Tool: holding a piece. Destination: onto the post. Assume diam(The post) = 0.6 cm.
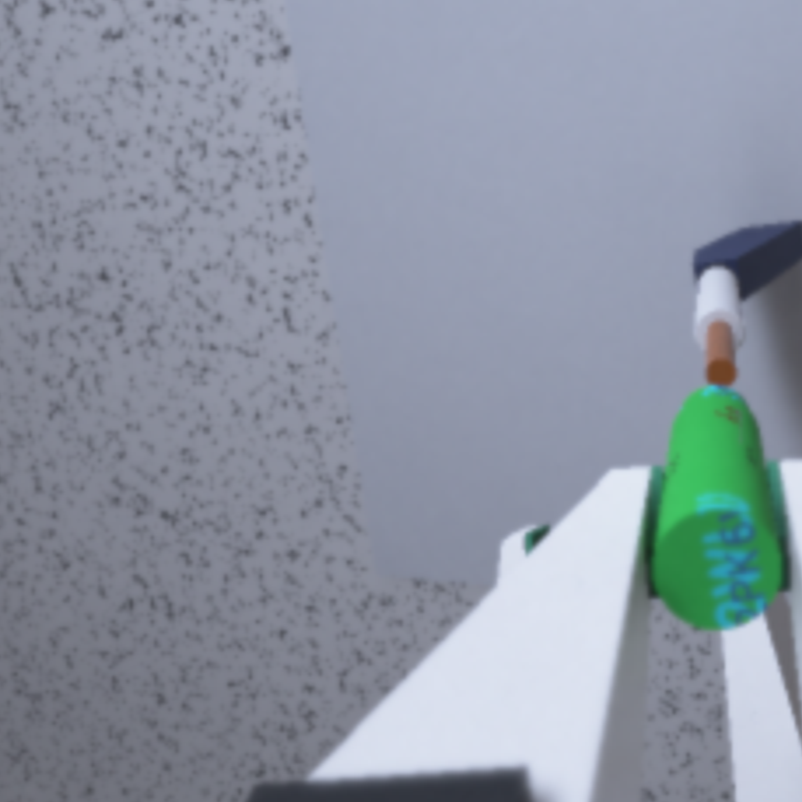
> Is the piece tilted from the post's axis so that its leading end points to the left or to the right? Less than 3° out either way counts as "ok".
ok
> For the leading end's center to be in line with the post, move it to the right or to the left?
right
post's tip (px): x=721, y=373
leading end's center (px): x=715, y=420
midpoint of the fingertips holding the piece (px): x=716, y=487
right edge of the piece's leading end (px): x=752, y=419
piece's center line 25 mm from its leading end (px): x=716, y=468
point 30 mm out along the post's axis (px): x=722, y=414
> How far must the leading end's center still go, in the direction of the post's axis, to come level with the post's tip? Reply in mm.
Unclear from nearly end-on: about 17 to 38 mm. A side view would help.
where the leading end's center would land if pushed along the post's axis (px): x=715, y=378
